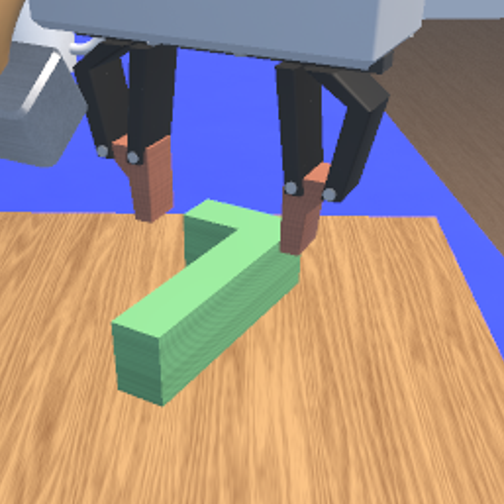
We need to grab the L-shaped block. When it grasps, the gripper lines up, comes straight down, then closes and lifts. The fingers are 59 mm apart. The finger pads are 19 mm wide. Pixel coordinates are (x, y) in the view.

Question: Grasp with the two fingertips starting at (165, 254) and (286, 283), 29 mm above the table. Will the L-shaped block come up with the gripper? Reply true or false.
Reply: true
